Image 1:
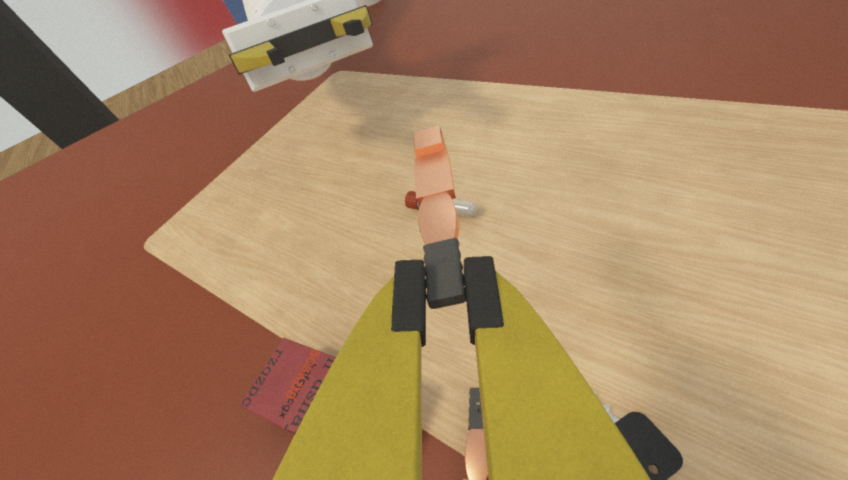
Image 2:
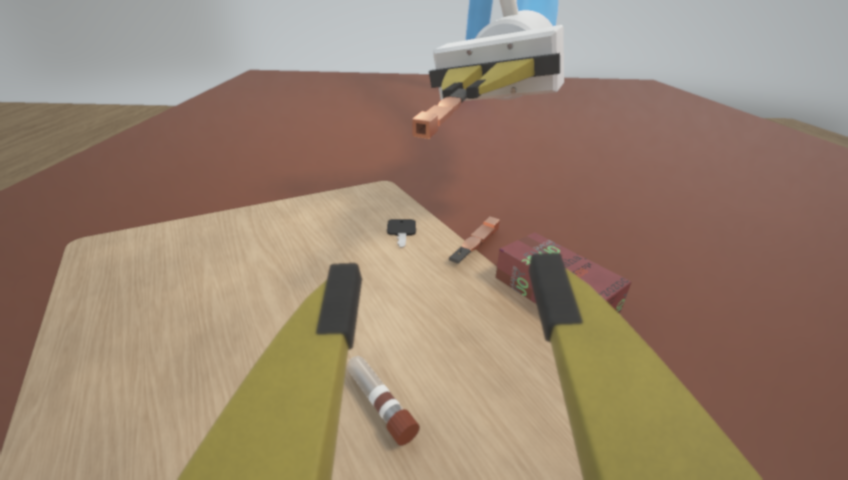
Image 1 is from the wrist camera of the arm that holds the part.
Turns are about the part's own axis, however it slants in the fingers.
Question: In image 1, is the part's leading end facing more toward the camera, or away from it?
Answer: away
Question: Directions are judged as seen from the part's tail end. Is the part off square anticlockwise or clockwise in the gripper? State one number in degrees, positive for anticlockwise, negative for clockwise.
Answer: 12
